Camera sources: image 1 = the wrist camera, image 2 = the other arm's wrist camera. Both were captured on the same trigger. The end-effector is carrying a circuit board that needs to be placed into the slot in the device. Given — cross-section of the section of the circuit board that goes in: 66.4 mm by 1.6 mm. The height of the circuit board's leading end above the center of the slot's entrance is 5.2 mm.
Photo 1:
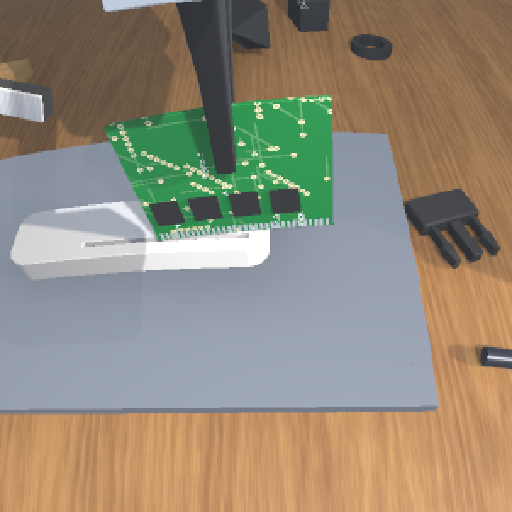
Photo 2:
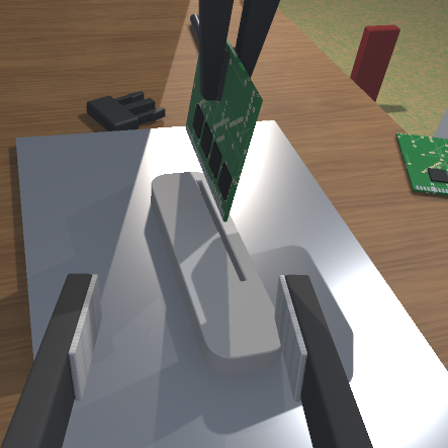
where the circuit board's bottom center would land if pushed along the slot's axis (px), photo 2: [203, 181]
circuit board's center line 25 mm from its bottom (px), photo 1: [233, 184]
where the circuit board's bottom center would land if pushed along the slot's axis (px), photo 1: [245, 238]
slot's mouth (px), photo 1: [162, 238]

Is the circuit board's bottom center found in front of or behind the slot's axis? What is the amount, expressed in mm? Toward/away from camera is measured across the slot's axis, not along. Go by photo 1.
in front, 9.2 mm
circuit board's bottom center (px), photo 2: [204, 172]

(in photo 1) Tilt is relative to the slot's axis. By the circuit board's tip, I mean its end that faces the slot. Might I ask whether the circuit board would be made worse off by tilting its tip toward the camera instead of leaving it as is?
No

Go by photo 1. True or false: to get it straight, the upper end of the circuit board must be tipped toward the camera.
False
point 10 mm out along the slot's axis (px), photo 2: [221, 207]
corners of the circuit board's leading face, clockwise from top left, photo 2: [185, 130], [188, 130], [226, 220], [222, 220]
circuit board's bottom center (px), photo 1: [244, 229]

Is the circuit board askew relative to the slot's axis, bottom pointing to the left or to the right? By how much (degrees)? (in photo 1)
right, 6°

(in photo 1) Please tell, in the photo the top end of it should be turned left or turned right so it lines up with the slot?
right
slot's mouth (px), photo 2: [218, 225]
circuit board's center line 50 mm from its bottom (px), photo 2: [227, 72]
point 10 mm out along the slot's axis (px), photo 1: [157, 220]

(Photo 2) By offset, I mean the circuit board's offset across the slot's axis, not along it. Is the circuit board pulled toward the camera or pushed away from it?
pushed

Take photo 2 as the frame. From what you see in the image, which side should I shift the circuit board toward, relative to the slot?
The right
